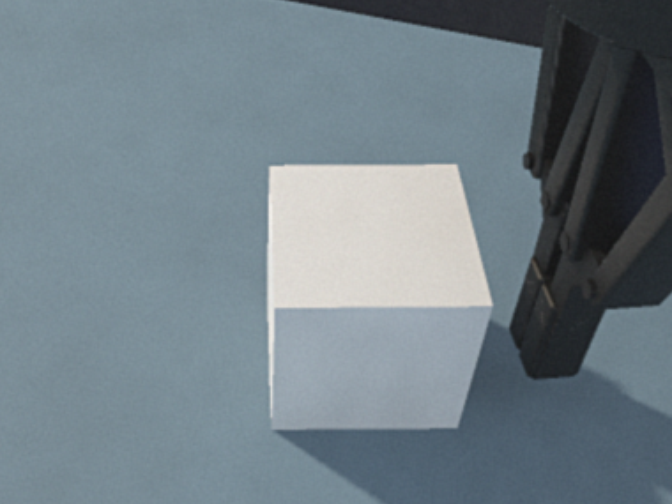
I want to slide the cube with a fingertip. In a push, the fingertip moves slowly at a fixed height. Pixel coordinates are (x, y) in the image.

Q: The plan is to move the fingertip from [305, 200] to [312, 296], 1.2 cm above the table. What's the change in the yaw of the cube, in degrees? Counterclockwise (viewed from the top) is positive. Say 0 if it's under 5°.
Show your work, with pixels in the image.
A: In the image, it goes mostly down.
The center of mass is at [363, 297]. Projected to the push's height, it's at [359, 329].
The push's line passes left of the center of mass.
Pushing down, left of the center of mass, turns it counterclockwise.
Answer: 24
